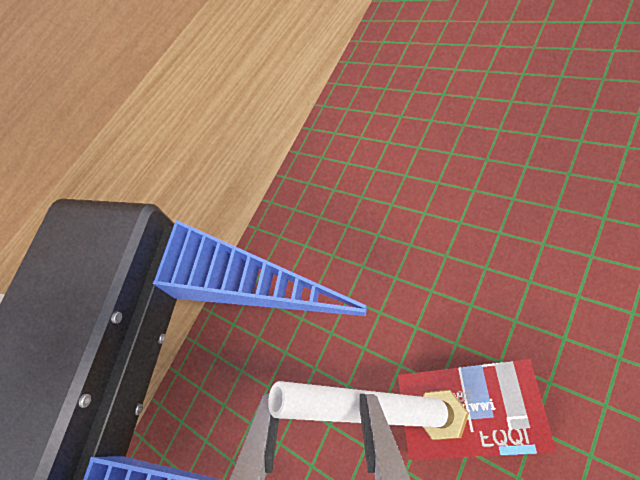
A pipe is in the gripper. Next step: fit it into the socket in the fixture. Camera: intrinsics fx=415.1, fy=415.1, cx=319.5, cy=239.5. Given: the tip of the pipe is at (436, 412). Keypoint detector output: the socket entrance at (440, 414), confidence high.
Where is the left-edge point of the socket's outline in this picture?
(427, 414)

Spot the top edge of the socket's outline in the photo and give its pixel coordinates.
(438, 399)

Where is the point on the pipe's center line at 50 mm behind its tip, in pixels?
(320, 402)

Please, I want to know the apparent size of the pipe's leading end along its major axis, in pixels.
29 px

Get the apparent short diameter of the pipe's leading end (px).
21 px

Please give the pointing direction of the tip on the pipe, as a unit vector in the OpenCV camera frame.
[0.81, 0.27, 0.52]

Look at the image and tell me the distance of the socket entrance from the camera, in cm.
17.0 cm

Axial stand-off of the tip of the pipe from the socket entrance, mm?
Hard to tell from nearly end-on: about 0 to 14 mm. A look from the side would settle it.

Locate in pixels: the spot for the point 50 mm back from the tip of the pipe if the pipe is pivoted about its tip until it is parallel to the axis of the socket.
(406, 400)

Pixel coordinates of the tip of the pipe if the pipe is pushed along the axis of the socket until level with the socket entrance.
(440, 414)

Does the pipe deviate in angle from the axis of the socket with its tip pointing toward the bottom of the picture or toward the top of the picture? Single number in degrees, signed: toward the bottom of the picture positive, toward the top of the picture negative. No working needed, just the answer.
1

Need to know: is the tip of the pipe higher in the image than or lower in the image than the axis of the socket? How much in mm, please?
0.0 mm

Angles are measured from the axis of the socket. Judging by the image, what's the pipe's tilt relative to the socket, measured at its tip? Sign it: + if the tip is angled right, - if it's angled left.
32°
